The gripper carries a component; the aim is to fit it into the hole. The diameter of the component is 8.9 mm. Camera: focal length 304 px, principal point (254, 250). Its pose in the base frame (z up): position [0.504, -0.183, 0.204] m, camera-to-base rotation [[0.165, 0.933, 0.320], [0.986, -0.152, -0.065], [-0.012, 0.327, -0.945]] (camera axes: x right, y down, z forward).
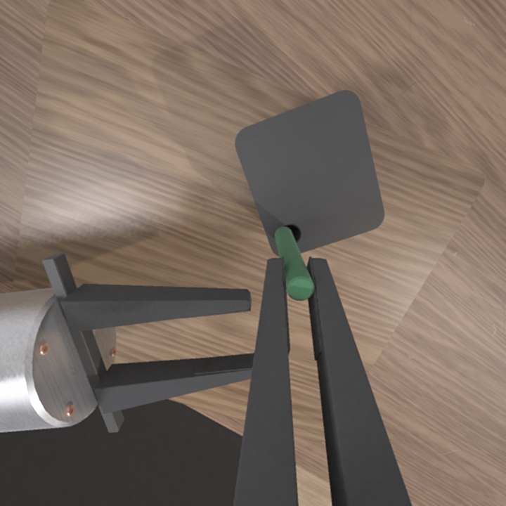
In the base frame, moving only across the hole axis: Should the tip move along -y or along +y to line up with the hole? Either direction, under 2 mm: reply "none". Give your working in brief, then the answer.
Move right ≈ 3.3 mm, along [-0.16, 0.99, 0.00]
Move to the far side ≈ 1.2 mm, along [0.99, 0.16, 0.00]
y: 3.3 × 0.99 + 1.2 × 0.16 = 3.5 mm
So: +y
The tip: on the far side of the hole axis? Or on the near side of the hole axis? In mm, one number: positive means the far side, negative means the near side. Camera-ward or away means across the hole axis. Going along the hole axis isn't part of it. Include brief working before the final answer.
Tip at (283, 234), hole at (290, 234)
Gap along the axis ≈ 0.2 mm
Pushed straight in, it lands at (283, 234)
Its miss has a component of 2.3 px to the near side
Scale that way ≈ 1.86 px/mm
Offset = 2.3 / 1.86 = 1.2 mm
So: -1.2
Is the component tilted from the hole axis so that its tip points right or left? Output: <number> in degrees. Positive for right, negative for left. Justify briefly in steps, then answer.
Tip at (283, 234)
50 mm back along its center line: (295, 274)
If it were straight, that would be at (294, 273)
The difference has a component of 1.2 px right
At about 2.81 px/mm, that's 1.2 / 2.81 = 0.4 mm
Its back end leans asin(0.4 / 50) = 0° that way
So: 0
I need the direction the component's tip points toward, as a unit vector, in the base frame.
[-0.01, -0.01, -1.00]
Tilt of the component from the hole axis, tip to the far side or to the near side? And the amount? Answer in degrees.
Near side, 1°
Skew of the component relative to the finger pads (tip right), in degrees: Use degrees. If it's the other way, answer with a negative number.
0
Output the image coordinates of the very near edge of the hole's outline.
(287, 225)
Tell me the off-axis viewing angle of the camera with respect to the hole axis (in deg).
17°
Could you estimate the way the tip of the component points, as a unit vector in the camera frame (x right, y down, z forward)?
[0.00, -0.33, 0.94]
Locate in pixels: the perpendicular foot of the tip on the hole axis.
(290, 234)
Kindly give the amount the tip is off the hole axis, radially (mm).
3.5 mm
